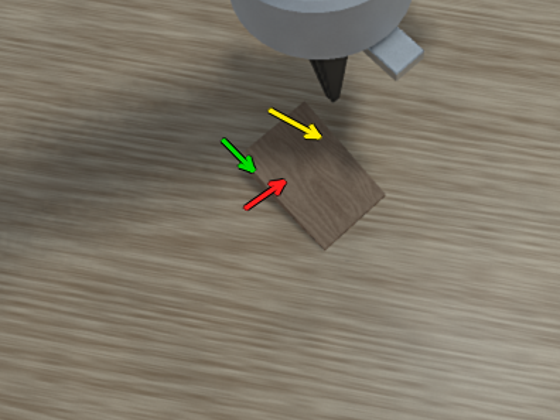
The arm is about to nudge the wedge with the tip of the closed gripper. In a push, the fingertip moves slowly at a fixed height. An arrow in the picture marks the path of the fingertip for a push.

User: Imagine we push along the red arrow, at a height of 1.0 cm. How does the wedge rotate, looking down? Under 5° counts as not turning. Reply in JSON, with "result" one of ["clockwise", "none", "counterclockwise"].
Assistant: {"result": "none"}
